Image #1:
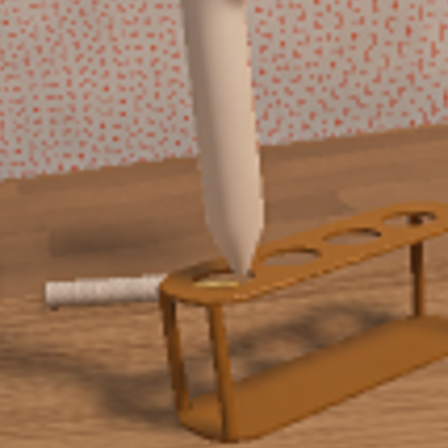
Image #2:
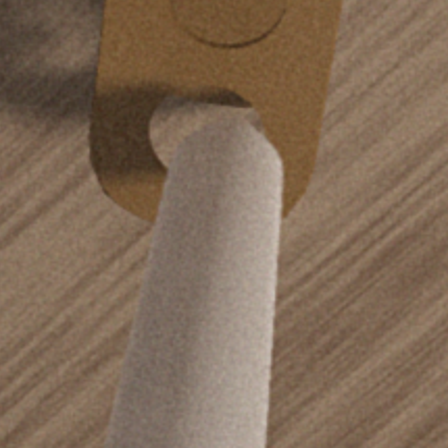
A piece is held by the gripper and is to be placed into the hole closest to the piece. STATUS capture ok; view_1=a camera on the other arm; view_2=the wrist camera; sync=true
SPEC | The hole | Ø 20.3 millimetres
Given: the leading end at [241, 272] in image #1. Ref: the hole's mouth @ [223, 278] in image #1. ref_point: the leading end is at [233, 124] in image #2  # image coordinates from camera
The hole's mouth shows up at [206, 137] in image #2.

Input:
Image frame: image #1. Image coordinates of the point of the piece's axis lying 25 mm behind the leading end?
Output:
[232, 196]
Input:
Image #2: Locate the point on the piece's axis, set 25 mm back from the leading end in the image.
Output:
[221, 205]
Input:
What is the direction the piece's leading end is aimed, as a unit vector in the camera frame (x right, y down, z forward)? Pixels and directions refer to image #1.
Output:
[0.08, 0.91, 0.41]
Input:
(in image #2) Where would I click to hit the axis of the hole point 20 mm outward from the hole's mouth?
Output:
[193, 201]
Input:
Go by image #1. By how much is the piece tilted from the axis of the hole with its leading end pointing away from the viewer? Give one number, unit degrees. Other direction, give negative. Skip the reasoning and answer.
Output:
1
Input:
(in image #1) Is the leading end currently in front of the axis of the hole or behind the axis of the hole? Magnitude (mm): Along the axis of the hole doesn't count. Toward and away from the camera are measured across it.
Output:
1 mm in front
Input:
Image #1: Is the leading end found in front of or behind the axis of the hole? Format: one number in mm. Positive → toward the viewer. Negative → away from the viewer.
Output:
1
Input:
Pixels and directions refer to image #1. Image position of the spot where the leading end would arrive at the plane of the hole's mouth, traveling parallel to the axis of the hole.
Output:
[241, 277]
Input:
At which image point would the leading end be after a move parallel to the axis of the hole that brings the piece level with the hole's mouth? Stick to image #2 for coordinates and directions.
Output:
[233, 120]
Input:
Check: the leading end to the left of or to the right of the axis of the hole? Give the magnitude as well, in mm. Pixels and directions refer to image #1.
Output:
6 mm right
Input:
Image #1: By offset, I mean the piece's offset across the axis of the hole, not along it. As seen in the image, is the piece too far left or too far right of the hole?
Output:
Too far right
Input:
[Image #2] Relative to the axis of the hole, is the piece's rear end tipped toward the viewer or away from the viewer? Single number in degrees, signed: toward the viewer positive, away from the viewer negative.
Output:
0
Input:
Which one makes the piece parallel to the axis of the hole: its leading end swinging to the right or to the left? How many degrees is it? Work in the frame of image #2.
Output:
1° right
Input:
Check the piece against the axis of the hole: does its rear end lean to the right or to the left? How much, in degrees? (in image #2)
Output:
1° right
